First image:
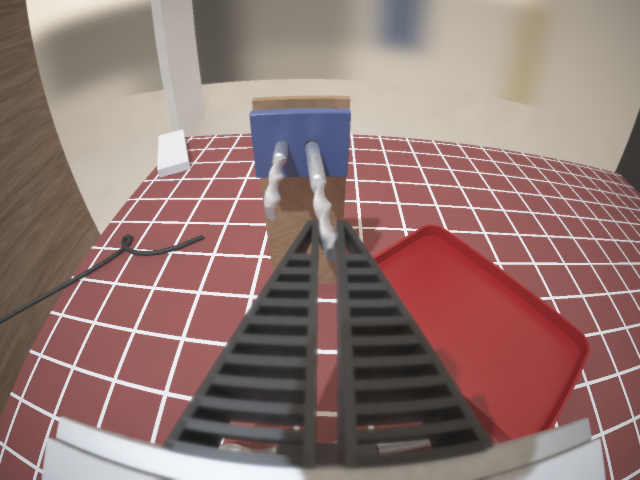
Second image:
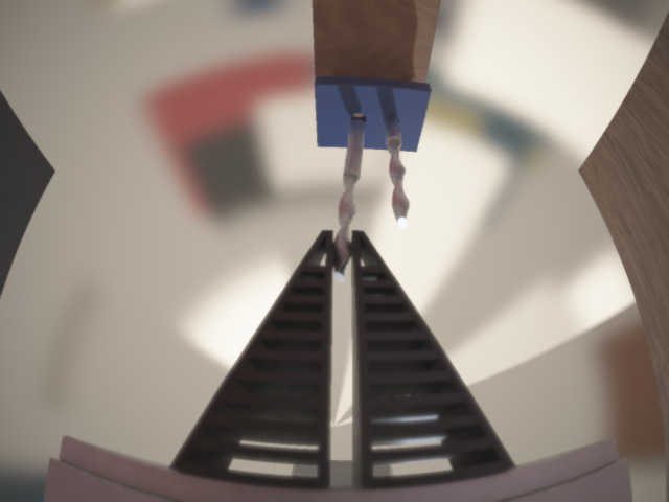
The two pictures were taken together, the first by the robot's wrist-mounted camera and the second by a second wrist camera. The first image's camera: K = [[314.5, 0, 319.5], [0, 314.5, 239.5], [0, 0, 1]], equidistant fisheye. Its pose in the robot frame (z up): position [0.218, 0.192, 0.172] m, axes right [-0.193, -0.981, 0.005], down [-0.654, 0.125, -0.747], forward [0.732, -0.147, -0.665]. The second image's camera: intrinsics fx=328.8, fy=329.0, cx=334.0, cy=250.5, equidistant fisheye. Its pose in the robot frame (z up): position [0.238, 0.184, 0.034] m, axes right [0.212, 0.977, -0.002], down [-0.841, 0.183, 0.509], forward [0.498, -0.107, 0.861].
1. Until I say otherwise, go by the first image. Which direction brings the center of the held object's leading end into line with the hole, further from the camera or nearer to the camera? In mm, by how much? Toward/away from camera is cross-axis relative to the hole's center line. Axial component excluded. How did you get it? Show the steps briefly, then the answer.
The first image: leading end at (311, 147), hole at (311, 146)
The second image: leading end at (357, 124), hole at (358, 119)
Let g be the gap along the axis, d the offset away from the first image's camera, and s the offset to the right in the first image
s ≈ 0.2 mm
In the first image it looks 0.3 mm out along the axis: 0.42 g + 0.91 d = 0.3
In the second image it looks 2.0 mm out along the axis: 0.59 g - 0.8 d - 0.05 s = 2.0
Solving: g = 2.4 mm, d = -0.8 mm
Answer: further, 0.8 mm
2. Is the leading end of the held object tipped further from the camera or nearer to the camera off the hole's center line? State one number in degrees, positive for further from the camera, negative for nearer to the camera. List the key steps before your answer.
If it were straight, the held object would be seen about 25° from end-on
It's seen about 26° from end-on
Its tail end leans 26 - 25 = 1° further from the camera, so its leading end points nearer to the camera
Answer: -1
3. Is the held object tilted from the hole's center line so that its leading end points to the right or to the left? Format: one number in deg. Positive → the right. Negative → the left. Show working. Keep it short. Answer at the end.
Leading end at (311, 147)
50 mm back along its center line: (324, 217)
If it were straight, that would be at (312, 216)
The difference has a component of 12.2 px to the right
At about 3.27 px/mm, that's 12.2 / 3.27 = 3.7 mm
Its tail end leans asin(3.7 / 50) = 4° that way, so its leading end points to the left
Answer: -4
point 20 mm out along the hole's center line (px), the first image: (311, 167)
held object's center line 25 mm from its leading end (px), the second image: (352, 167)
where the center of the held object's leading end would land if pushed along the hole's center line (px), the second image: (357, 120)
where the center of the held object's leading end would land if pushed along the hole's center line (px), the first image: (311, 144)
